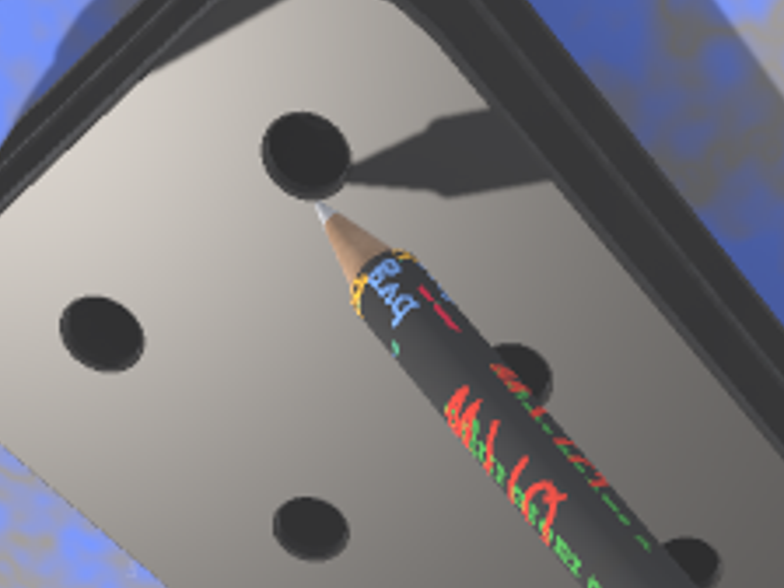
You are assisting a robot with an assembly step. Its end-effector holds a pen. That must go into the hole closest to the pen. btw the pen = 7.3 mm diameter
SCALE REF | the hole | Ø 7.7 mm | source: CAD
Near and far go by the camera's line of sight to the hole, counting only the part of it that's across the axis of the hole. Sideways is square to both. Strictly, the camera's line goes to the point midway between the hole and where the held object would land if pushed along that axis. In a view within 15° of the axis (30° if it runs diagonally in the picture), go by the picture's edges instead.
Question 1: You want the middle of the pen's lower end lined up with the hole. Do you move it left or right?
left
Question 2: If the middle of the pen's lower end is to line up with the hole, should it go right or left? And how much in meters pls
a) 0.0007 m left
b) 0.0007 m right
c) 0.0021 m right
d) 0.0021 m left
d
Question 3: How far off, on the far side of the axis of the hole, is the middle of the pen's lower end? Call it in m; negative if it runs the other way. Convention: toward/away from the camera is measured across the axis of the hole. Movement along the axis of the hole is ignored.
+0.0026
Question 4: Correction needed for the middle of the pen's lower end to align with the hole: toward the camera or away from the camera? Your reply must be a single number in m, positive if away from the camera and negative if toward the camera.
-0.0026
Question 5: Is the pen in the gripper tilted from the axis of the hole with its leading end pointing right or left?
left
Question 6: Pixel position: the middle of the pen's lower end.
[318, 204]
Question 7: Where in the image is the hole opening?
[306, 156]
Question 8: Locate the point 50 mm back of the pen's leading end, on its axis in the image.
[600, 540]
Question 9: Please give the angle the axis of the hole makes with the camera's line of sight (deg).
27°
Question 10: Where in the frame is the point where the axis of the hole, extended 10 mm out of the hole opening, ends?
[293, 208]
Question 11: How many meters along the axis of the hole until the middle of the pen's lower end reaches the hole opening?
0.0028 m
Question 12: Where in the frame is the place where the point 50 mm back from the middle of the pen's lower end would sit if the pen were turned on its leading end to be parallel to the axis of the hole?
[243, 514]
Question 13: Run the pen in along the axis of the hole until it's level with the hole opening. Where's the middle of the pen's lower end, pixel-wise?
[321, 190]
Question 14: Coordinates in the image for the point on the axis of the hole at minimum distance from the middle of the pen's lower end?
[303, 170]
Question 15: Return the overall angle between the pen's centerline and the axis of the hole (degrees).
35°
